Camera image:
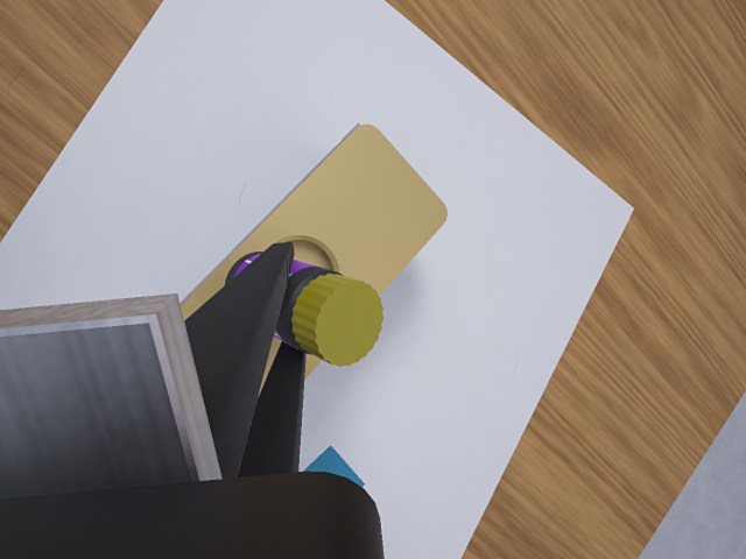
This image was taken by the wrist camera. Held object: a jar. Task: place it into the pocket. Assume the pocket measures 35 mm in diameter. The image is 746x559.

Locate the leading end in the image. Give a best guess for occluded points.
[255, 286]
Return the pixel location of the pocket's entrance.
[300, 276]
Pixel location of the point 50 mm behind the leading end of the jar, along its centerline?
[335, 317]
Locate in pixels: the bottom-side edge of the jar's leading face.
[253, 315]
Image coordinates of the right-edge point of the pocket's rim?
[336, 276]
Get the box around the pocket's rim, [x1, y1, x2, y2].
[262, 239, 335, 313]
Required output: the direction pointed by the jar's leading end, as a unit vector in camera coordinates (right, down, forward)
[-0.66, -0.20, 0.73]
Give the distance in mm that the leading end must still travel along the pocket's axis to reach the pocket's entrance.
Unclear when looking along the axis: about 21 to 44 mm. A side view would settle it.
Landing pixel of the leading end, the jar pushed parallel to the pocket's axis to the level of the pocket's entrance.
[249, 283]
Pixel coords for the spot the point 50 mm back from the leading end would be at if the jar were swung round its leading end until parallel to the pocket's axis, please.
[270, 292]
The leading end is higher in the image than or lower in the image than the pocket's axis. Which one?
lower
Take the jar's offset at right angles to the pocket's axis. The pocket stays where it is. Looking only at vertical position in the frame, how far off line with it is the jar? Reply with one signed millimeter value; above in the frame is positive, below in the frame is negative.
-3 mm
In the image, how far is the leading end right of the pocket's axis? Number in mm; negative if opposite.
-23
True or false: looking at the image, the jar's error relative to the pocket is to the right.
False
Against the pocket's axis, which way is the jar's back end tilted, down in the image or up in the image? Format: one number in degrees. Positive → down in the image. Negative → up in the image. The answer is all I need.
10
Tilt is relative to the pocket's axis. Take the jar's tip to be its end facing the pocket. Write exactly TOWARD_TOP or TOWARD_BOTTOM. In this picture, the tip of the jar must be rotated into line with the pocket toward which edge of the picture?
TOWARD_BOTTOM
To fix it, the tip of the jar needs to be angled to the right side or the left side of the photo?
It needs to be angled to the right side.
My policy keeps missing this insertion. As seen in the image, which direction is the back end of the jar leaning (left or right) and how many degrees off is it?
Right, 24 degrees
